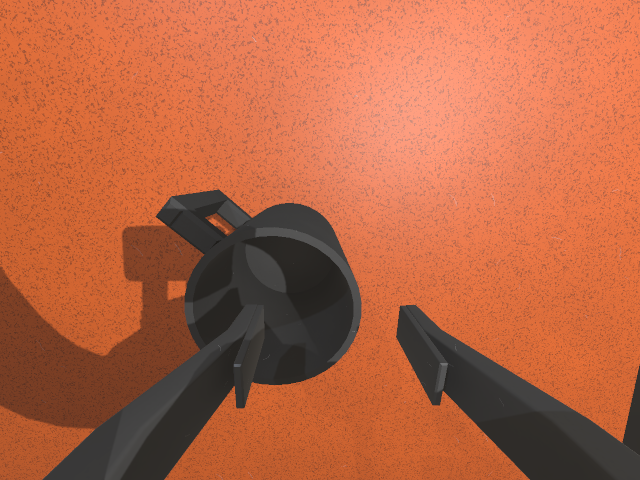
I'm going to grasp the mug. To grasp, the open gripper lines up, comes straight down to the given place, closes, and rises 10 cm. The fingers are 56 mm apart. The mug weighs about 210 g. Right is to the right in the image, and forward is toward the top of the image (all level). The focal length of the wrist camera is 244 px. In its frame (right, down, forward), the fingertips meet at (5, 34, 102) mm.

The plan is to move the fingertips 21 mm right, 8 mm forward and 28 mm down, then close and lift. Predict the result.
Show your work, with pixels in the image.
Open fingertips: (314, 274) and (419, 275)
Their height above the table: 67 mm
Way in: clear.
The fingers overlap it by 24 mm from their tips.
Width at the pads: 5 mm
Once gripped, the pads press on it about 10° from head-on.
Weight: about 210 g
Center of mass: (278, 263), 40 mm horizontally from the middle of where it's gripped
The pads can hold that.
Answer: It's held firmly, and lifts cleanly.

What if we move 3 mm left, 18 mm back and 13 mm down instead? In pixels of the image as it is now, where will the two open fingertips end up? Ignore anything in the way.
(265, 339) and (380, 339)

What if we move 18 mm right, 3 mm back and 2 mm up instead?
(308, 327) and (441, 327)
